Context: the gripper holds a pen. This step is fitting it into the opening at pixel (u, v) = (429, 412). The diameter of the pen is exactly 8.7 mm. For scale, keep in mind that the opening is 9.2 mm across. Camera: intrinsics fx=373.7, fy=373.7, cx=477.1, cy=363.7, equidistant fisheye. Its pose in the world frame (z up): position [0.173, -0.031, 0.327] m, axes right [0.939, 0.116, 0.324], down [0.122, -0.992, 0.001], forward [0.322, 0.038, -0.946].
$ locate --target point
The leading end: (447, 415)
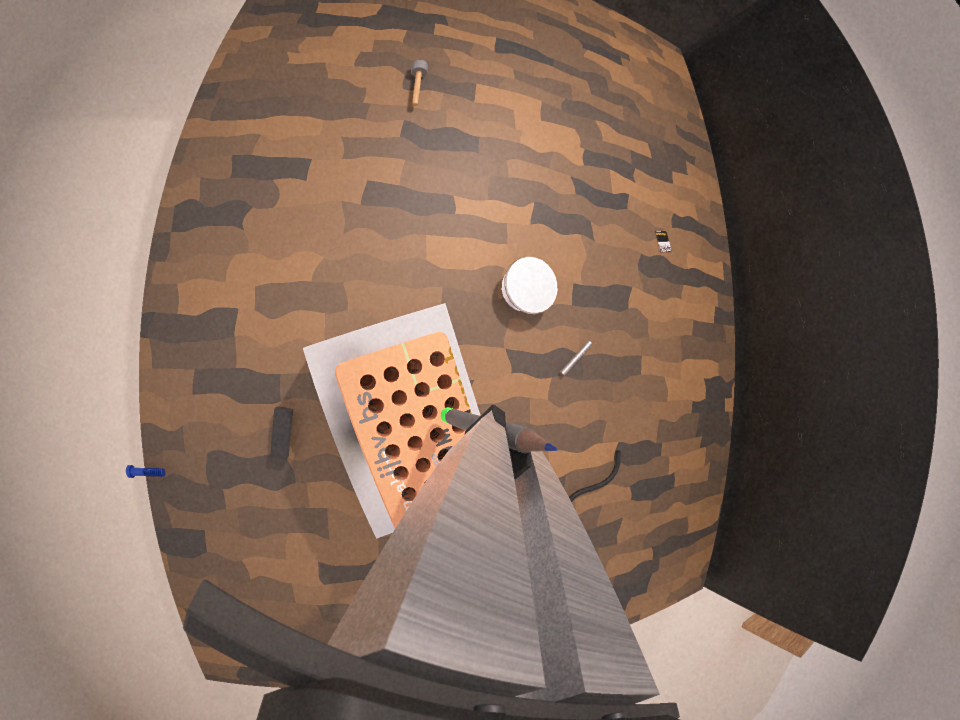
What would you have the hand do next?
Swing the pen's rear end 2° toward the bottom of the picture, pivoting on its leading end. Move the pen 8.0 mm to the left. Then push it straight in.
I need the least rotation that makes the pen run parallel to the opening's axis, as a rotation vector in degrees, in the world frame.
[2, -1, 0]
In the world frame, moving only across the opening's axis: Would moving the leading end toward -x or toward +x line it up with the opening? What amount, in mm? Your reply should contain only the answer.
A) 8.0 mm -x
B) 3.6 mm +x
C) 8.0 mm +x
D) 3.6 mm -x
A
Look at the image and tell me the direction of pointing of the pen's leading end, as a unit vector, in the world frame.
[-0.02, -0.04, -1.00]
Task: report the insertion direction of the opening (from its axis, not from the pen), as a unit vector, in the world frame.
[0.00, 0.00, -1.00]
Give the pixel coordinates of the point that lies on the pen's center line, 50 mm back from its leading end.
(477, 425)
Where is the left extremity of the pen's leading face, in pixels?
(441, 415)
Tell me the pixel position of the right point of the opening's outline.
(437, 412)
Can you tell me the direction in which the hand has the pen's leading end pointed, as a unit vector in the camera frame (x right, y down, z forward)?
[-0.35, 0.04, 0.94]
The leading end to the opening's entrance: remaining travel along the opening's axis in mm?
Can't tell exactly from nearly end-on: roughly 0 to 22 mm. A look from the side would help.
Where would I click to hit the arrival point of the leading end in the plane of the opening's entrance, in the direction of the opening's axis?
(443, 412)
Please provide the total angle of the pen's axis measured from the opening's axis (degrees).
3°
